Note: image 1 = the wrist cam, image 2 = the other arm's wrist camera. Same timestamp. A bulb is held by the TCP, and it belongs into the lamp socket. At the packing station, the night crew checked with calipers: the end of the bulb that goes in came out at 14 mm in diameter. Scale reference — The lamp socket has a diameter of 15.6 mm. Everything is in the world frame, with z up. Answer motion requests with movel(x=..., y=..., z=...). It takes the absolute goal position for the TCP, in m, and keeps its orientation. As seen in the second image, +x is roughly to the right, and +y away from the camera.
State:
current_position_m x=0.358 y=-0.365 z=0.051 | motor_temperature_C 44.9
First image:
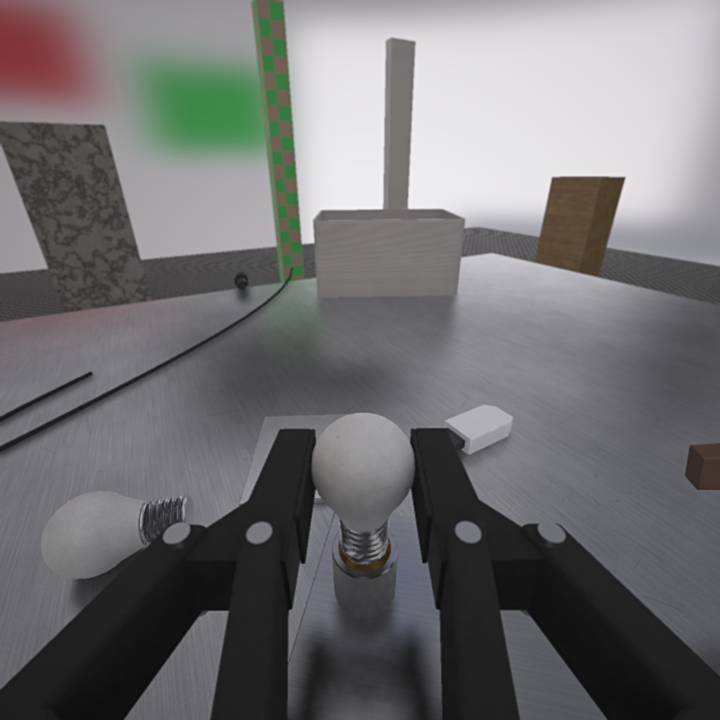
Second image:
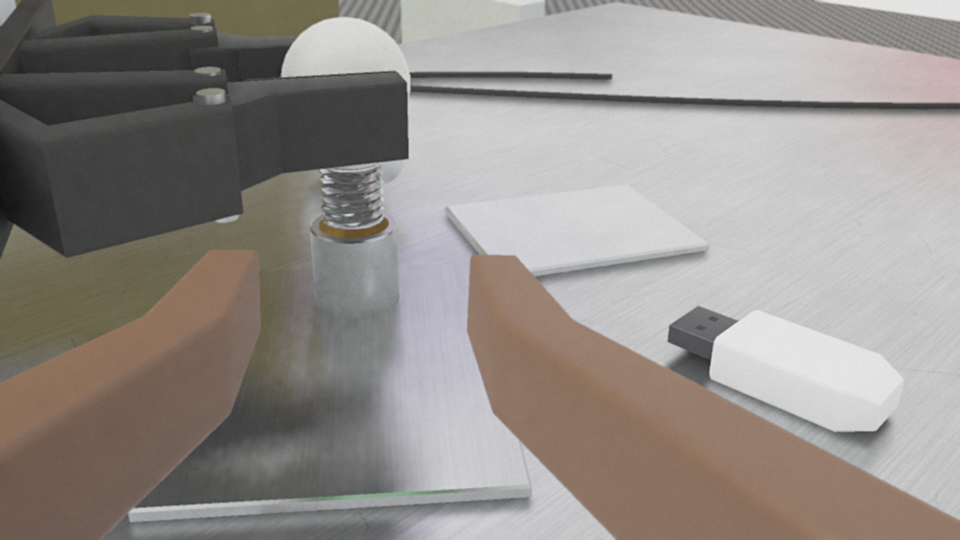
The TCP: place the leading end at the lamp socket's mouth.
movel(x=0.358, y=-0.365, z=0.050)
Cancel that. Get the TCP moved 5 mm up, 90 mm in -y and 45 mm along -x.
movel(x=0.313, y=-0.455, z=0.056)
